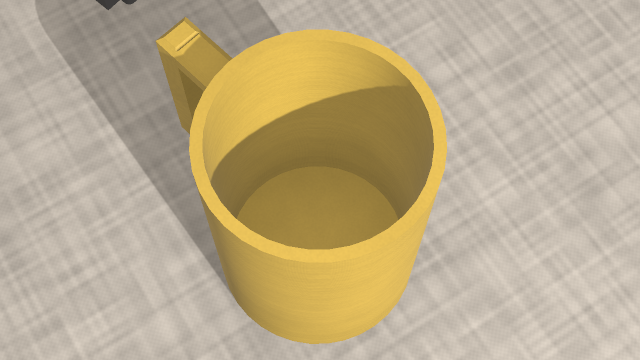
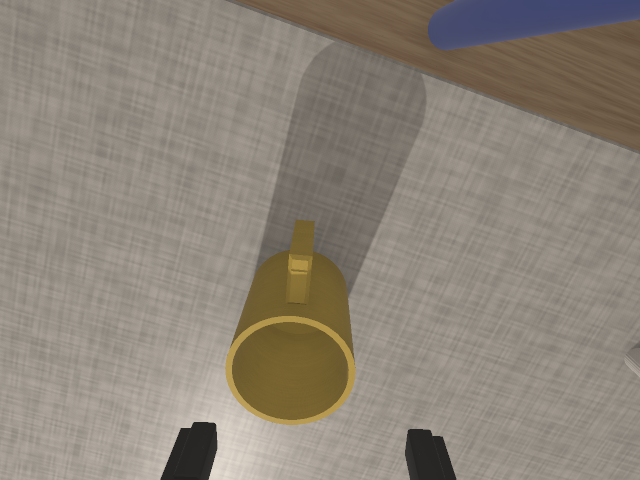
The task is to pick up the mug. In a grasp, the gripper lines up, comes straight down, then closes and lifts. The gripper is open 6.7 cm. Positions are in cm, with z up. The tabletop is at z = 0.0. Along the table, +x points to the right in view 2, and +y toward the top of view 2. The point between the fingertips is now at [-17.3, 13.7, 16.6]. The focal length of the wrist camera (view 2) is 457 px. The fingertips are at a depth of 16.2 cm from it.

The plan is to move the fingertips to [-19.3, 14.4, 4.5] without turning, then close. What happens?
It's held firmly, and lifts cleanly.

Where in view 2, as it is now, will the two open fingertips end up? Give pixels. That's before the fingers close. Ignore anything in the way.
[226, 275] and [338, 279]

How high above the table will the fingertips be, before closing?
4.5 cm

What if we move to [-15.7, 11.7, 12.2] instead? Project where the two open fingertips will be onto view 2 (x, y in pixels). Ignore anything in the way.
[275, 399] and [420, 404]

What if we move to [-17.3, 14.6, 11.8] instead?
[239, 338] and [389, 343]

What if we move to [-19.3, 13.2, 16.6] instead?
[162, 446] and [348, 452]

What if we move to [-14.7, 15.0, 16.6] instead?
[287, 405] and [481, 412]
